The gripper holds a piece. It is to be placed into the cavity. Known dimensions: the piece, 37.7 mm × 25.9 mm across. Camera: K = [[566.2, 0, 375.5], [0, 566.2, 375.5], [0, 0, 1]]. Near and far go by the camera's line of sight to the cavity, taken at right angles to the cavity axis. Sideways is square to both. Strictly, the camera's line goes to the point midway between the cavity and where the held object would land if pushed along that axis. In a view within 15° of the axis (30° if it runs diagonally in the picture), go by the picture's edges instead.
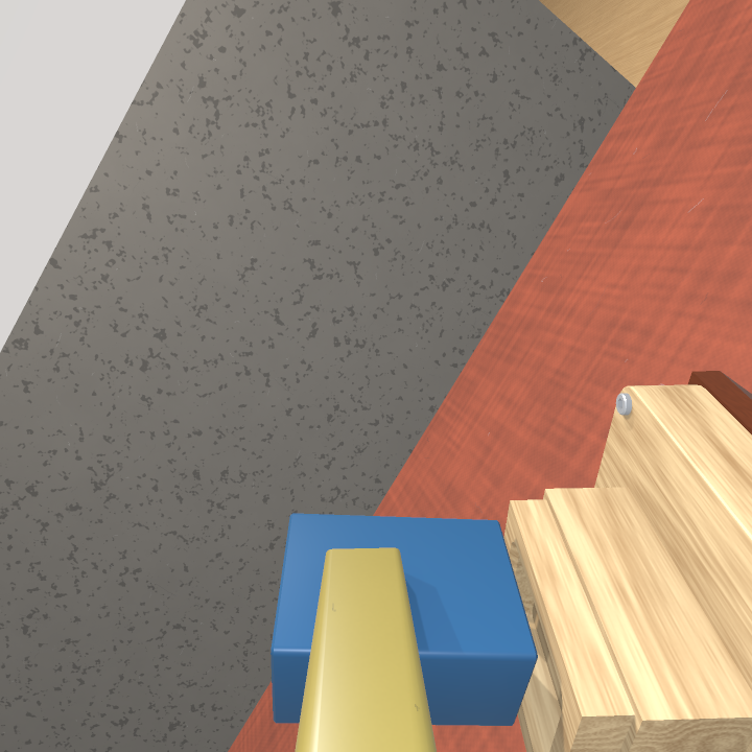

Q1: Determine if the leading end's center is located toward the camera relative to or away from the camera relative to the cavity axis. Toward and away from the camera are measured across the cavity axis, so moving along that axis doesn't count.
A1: toward

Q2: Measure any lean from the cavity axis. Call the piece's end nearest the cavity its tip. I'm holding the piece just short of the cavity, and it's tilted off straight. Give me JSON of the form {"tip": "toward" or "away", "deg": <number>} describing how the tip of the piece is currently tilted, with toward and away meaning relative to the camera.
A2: {"tip": "away", "deg": 3}

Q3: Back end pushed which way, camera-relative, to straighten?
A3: Away from the camera.

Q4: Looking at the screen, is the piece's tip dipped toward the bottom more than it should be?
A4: Yes

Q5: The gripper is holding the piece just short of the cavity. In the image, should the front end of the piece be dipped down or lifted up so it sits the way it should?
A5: up
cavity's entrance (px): (525, 648)
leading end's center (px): (505, 615)
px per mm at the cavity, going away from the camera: 1.1
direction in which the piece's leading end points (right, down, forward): [1.00, 0.05, 0.06]
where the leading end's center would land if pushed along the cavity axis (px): (527, 615)
